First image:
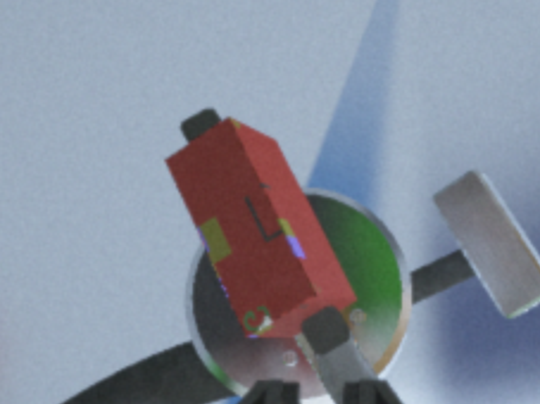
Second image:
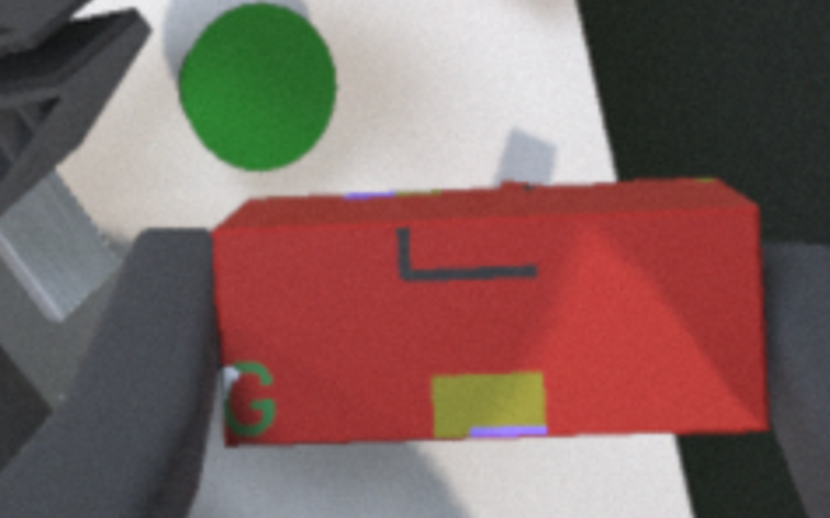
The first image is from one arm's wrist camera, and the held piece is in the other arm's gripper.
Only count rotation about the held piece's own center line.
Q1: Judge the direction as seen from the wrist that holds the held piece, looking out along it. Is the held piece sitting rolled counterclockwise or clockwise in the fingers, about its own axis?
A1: Counterclockwise
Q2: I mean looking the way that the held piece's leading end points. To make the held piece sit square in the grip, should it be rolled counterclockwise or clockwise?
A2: Clockwise
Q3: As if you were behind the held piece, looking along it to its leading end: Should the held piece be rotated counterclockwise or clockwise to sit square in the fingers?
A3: Clockwise
